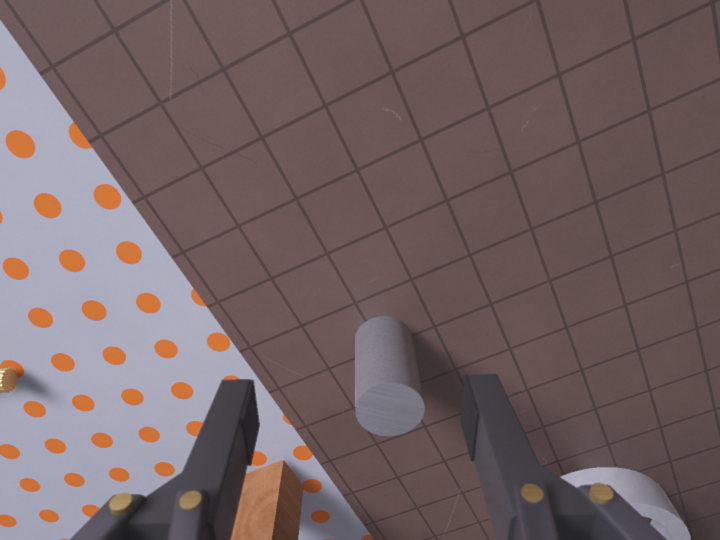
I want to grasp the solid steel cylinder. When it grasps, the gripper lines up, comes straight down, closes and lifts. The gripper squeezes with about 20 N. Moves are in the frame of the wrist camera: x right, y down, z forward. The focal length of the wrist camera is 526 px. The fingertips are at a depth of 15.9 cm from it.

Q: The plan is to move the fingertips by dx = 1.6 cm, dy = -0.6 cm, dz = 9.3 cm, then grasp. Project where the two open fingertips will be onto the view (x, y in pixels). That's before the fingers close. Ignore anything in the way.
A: (327, 341) and (457, 339)

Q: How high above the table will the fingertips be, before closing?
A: 0.7 cm

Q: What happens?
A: It's held firmly, and lifts cleanly.
